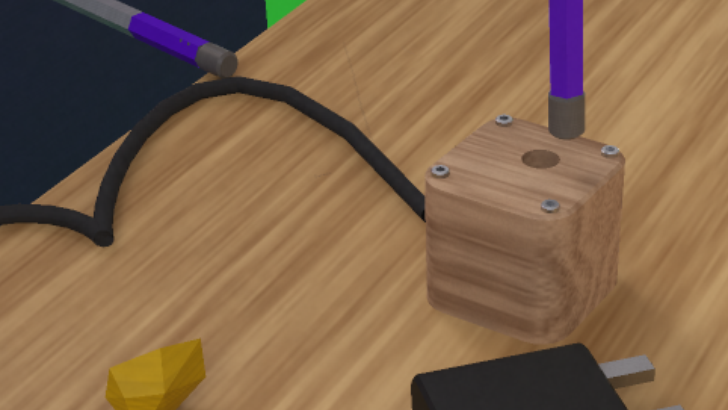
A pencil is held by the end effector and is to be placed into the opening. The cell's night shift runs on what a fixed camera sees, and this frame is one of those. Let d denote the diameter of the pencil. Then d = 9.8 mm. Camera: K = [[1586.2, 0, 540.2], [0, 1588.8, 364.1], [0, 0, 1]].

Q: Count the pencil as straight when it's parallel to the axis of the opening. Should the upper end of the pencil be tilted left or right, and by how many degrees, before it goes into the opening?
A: Right, 3 degrees
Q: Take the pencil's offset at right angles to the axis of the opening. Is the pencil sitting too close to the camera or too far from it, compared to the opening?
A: Too close
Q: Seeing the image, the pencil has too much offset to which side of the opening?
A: The right
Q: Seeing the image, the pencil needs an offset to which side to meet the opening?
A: The left
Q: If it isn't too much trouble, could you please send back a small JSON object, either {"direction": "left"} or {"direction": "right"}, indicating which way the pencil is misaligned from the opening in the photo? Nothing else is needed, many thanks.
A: {"direction": "right"}
